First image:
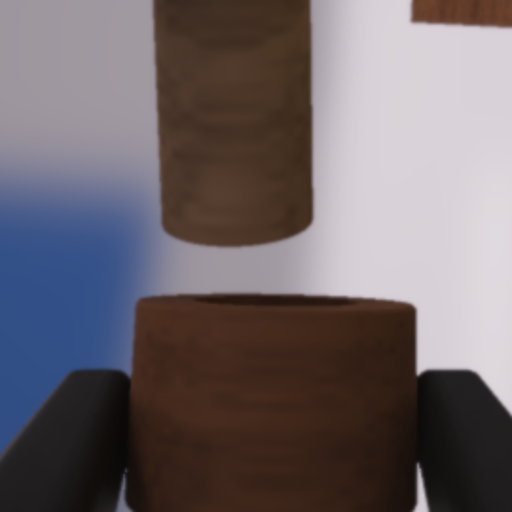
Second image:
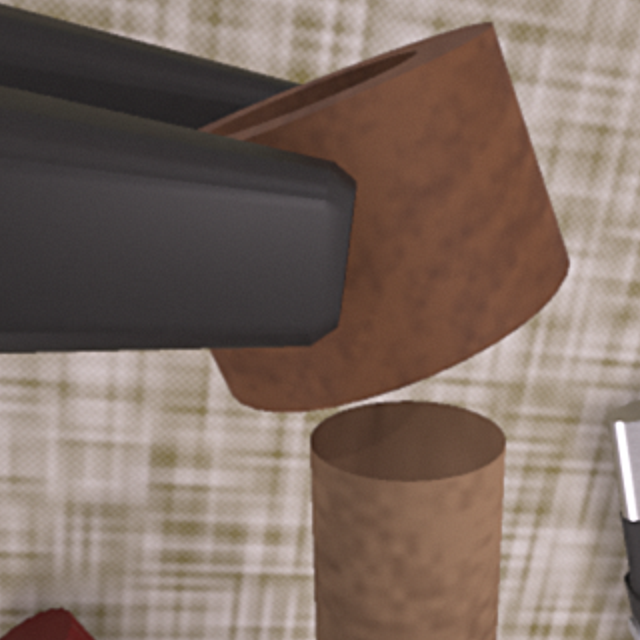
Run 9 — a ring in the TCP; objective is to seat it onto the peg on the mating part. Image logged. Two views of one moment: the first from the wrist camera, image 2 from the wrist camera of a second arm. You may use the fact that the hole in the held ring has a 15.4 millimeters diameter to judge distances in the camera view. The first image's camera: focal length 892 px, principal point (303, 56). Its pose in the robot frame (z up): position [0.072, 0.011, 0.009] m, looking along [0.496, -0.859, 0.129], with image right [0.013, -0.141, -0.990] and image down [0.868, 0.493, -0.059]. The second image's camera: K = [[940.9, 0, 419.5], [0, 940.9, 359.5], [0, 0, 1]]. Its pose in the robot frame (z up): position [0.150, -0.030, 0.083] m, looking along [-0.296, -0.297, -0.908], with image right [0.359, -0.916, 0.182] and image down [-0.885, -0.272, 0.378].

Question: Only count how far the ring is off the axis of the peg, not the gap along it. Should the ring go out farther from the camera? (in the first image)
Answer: Yes
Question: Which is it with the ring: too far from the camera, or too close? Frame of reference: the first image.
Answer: Too close to the camera, 1 mm.
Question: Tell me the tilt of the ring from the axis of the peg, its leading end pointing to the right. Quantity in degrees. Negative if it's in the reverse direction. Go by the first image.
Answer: 3
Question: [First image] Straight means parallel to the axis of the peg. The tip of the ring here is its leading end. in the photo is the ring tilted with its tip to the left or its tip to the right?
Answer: right
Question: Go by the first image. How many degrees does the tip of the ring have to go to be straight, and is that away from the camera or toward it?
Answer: 21°, toward the camera
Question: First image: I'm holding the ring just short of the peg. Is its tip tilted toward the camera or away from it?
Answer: Away from the camera.
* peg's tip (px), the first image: (238, 219)
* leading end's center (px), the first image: (276, 300)
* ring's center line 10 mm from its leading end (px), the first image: (273, 416)
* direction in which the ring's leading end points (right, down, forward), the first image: [0.02, -0.98, 0.21]
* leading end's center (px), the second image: (397, 319)
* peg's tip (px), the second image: (408, 437)
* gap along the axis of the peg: 8 mm
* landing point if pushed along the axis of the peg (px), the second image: (397, 418)
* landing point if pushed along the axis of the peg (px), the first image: (275, 221)
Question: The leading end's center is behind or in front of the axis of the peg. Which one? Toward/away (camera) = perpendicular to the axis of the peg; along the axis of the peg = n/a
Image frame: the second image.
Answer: behind
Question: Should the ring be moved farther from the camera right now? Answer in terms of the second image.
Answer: No
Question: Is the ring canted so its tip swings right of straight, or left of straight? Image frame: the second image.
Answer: Right
